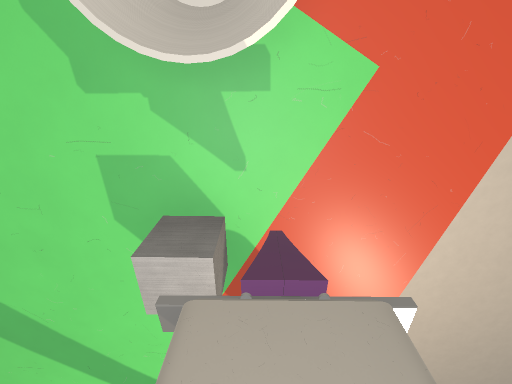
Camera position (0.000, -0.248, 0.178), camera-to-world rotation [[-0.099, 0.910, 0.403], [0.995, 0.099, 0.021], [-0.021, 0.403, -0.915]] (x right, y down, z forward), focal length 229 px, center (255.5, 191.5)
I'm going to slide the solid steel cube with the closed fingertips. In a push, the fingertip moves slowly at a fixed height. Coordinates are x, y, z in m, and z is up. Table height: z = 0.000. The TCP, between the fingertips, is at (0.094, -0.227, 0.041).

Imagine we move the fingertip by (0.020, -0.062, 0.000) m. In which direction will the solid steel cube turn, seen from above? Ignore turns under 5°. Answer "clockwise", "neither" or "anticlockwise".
anticlockwise

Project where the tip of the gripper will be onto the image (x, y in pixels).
(189, 250)

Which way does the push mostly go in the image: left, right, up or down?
left
